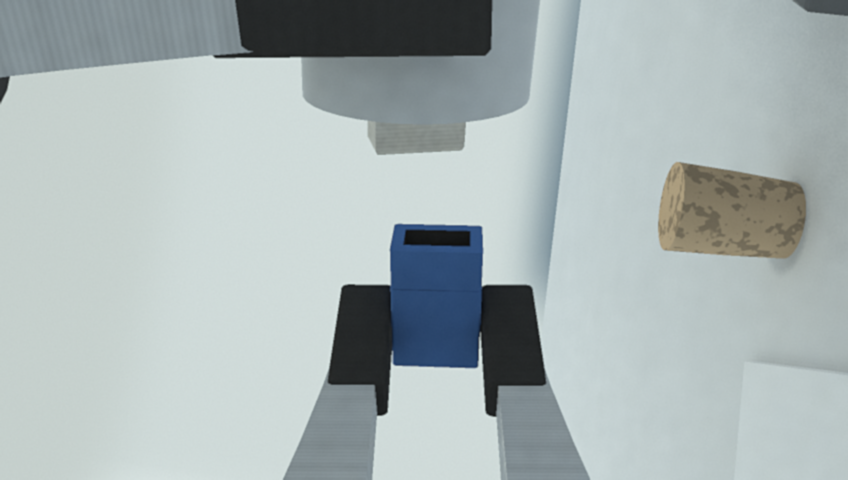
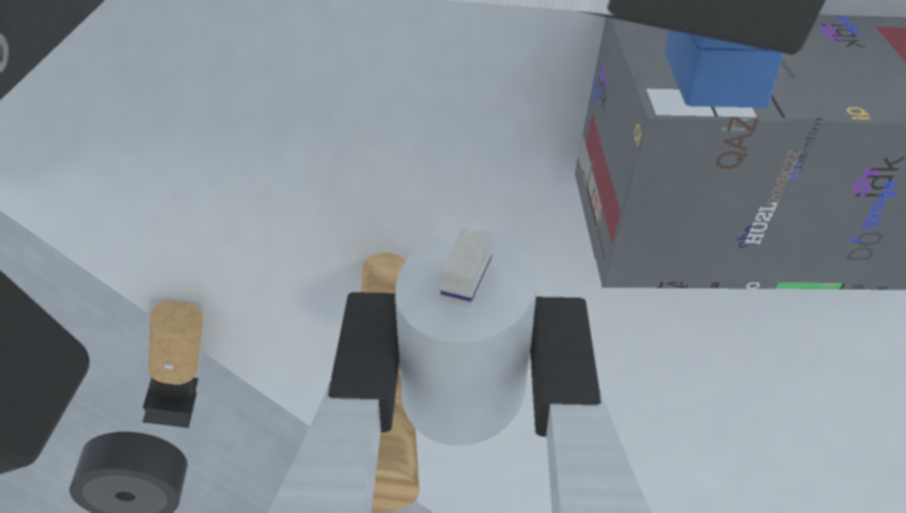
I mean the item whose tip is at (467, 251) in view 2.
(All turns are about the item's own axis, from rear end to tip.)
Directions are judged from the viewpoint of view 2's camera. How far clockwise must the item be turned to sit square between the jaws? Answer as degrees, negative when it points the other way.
-17.2
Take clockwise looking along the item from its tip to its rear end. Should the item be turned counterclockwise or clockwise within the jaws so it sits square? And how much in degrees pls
counterclockwise, 17.2 deg
